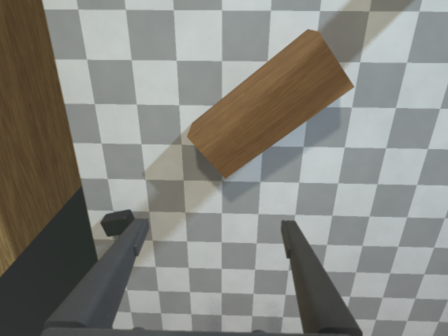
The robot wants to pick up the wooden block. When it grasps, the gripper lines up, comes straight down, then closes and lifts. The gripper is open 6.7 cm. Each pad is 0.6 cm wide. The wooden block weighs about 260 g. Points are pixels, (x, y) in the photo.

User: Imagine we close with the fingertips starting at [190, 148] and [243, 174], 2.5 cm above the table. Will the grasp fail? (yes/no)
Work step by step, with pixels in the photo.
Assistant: Way in: clear.
The fingers overlap it by 2.1 cm from their tips.
They meet a corner or a slope.
That's too steep for friction to hold.
Answer: yes
